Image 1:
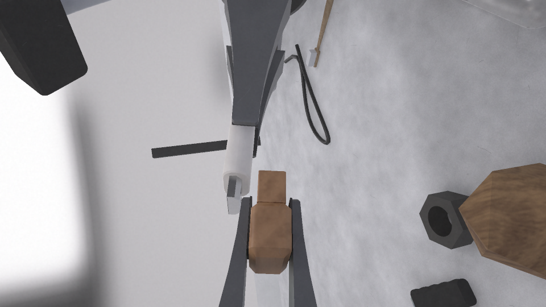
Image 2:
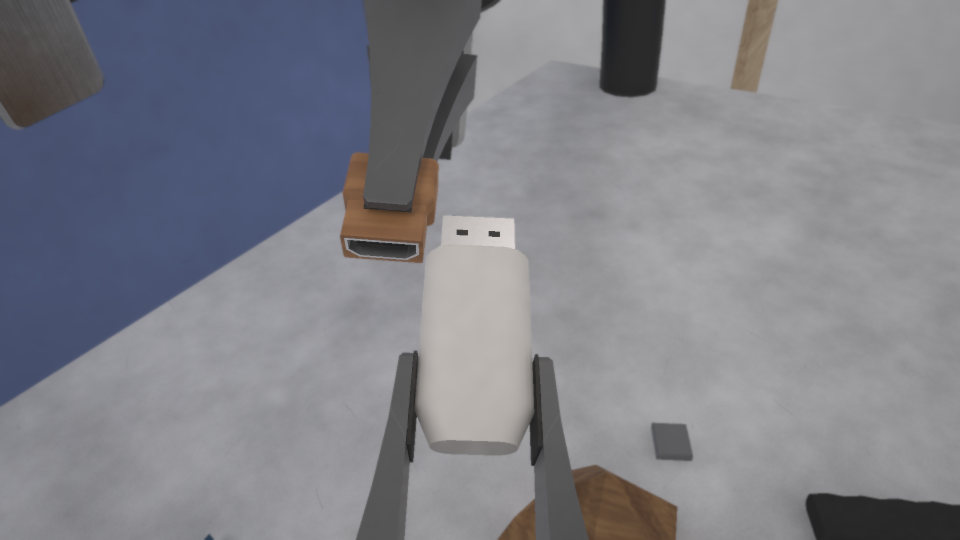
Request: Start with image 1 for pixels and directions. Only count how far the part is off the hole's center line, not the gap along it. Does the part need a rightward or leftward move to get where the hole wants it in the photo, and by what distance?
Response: Rightward, 12.1 mm
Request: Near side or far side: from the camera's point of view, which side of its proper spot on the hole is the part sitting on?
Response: Far side
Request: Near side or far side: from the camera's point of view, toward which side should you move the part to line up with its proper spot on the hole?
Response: Near side
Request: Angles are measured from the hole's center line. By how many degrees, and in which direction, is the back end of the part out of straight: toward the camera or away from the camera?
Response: 2°, away from the camera
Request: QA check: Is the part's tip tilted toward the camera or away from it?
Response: The tip is tilted 2° toward the camera.
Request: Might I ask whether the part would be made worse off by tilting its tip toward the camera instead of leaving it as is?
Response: Yes
